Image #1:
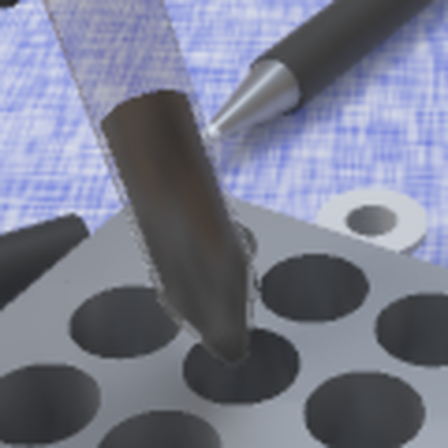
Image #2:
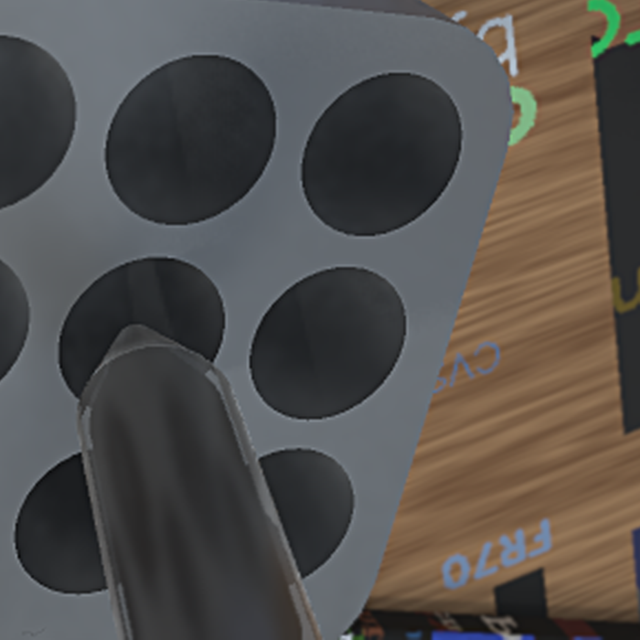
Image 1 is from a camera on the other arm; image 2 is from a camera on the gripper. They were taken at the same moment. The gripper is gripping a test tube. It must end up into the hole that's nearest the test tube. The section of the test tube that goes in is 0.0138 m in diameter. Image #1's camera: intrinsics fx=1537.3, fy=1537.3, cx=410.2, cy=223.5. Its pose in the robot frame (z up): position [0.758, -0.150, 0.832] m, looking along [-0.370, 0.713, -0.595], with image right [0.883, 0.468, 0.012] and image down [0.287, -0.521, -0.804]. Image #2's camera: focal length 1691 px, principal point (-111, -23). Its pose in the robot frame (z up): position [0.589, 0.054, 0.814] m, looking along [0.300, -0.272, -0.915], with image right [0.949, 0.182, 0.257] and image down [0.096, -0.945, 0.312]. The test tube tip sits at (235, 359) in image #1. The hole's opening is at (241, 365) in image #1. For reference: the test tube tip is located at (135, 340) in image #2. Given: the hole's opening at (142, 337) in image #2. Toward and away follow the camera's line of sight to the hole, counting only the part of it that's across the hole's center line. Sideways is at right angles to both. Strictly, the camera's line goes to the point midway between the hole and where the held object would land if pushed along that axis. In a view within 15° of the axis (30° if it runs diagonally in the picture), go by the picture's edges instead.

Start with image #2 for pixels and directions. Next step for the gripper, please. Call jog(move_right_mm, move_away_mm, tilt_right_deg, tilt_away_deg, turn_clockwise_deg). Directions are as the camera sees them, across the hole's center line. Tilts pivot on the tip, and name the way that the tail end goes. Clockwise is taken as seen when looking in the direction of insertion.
jog(0.7, 0.7, 12, 9, 0)
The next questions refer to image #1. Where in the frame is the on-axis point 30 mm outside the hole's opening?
(229, 192)
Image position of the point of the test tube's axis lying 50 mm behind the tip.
(120, 46)
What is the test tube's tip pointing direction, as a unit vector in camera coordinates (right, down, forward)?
[0.23, 0.83, 0.52]
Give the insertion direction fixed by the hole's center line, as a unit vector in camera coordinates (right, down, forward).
[-0.01, 0.80, 0.59]
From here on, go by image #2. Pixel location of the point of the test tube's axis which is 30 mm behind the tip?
(192, 547)
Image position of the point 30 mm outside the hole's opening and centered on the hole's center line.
(295, 535)
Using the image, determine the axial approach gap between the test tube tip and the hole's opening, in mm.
0.6 mm
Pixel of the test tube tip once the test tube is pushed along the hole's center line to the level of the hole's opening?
(133, 337)
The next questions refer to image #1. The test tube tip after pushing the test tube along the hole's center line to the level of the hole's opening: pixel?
(235, 363)
